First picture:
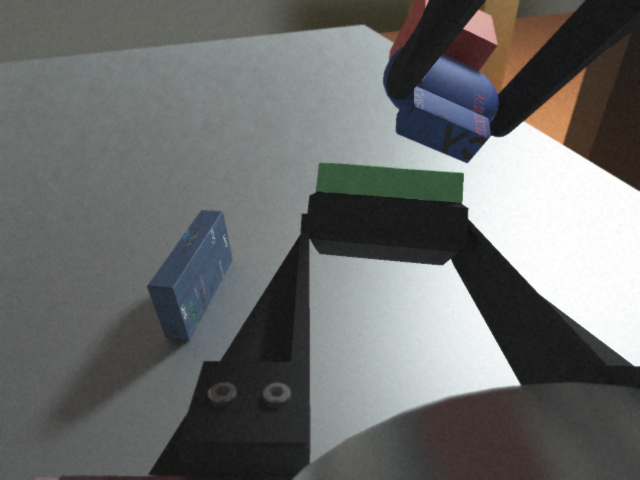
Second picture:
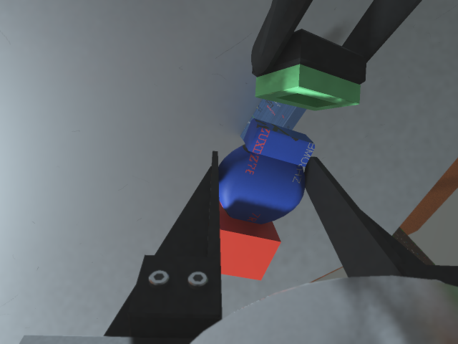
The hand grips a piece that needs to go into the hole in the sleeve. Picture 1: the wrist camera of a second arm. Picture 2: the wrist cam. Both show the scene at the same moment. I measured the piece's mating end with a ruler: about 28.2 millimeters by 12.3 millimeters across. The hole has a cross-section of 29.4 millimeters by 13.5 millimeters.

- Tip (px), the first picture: (442, 136)
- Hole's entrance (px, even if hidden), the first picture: (388, 181)
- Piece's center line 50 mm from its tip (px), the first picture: (439, 60)
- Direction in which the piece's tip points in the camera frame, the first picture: [-0.15, 0.75, -0.64]
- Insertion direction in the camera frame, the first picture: [-0.11, 0.98, -0.19]
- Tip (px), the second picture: (284, 130)
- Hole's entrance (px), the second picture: (307, 101)
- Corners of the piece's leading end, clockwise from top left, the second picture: (253, 118), (305, 134), (314, 144), (259, 127)
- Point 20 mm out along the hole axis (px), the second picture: (305, 142)
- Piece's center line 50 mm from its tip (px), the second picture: (243, 220)
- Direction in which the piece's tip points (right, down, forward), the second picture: [0.34, -0.85, -0.40]
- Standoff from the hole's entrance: 16.3 mm
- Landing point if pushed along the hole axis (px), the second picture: (286, 94)
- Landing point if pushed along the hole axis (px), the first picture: (439, 183)
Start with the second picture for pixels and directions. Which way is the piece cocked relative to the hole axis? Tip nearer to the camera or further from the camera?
Nearer
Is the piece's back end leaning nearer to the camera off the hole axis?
No
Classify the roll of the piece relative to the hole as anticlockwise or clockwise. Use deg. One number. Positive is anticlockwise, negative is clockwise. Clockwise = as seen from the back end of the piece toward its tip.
22
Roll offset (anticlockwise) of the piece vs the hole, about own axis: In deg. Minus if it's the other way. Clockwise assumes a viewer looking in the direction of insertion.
22
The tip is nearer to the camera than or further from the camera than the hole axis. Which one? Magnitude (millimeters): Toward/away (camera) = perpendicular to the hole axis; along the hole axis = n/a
Nearer, 13.0 mm
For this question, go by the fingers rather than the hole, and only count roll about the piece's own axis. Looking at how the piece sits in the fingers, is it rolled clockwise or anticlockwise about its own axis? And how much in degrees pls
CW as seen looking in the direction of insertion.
Clockwise, 6°
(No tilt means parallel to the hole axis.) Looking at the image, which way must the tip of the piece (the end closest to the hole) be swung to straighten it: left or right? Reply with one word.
left
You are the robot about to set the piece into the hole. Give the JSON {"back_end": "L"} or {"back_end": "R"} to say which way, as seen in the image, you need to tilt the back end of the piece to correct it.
{"back_end": "R"}
